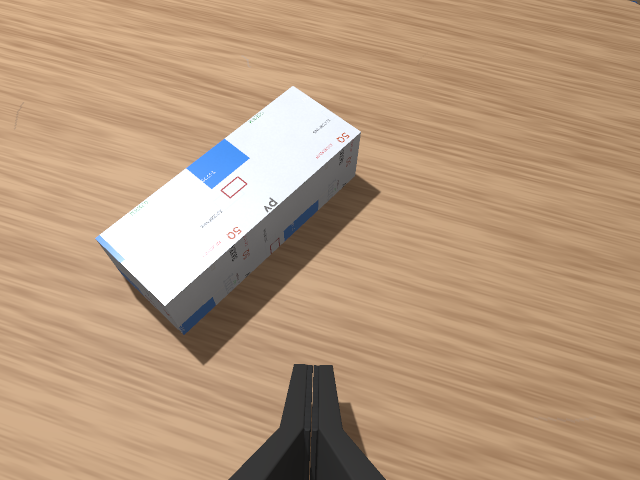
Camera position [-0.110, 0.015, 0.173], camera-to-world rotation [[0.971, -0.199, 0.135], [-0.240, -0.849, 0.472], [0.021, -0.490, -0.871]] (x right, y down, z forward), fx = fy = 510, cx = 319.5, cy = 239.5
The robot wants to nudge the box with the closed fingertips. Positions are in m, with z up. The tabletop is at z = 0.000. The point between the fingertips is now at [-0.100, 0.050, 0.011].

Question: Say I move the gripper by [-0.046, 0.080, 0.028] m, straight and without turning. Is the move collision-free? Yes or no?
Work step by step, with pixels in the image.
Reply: Path of the gripper's tip: [312, 391] to [120, 164]
Height above the table: 0.011 m to 0.039 m
After 0.043 m, a finger hits the box at [203, 270].
Answer: No

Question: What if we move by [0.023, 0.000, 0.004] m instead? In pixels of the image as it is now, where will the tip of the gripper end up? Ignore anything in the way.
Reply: [385, 369]

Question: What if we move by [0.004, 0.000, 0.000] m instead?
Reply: [324, 388]
